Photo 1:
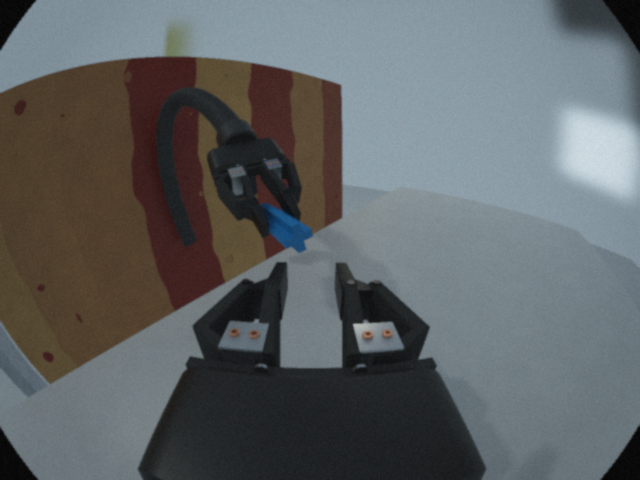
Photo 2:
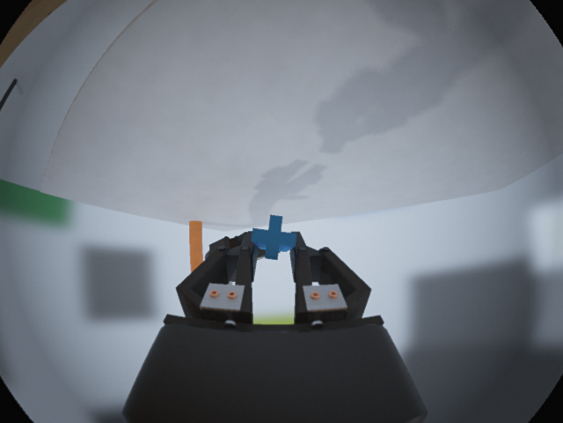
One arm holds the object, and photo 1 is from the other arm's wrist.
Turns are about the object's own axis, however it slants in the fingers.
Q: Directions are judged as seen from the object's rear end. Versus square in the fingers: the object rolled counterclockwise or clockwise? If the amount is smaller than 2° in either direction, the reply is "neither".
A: Clockwise
